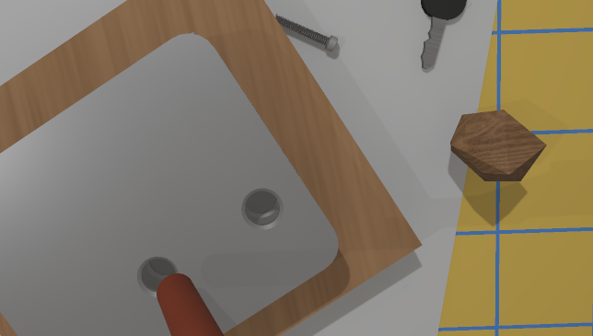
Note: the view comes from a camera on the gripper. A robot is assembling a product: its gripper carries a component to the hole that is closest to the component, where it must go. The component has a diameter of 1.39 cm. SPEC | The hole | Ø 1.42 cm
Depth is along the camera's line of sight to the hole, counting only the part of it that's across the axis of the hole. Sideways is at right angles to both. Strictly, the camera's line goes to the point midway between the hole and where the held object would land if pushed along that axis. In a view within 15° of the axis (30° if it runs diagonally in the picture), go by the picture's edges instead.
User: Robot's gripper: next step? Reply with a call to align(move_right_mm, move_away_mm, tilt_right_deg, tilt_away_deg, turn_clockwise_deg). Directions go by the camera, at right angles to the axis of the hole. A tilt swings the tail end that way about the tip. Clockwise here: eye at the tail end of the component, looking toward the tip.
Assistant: align(-7.7, 4.3, -18, 7, 0)
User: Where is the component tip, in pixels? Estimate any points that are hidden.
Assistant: [174, 289]
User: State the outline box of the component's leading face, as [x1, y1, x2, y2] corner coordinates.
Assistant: [160, 276, 188, 303]
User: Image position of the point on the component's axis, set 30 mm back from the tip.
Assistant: [193, 329]
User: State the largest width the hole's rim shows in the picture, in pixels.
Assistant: 35 px
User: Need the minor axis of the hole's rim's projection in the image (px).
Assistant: 34 px
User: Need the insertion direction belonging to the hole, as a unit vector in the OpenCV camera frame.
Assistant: [0.00, -0.07, 1.00]
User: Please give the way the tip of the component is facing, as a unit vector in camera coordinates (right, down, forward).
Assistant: [-0.34, -0.06, 0.94]
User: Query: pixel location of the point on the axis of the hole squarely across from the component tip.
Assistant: [151, 293]
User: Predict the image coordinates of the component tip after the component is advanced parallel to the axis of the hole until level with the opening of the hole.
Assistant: [179, 273]
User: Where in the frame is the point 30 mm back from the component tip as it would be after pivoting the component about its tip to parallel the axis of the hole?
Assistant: [160, 333]
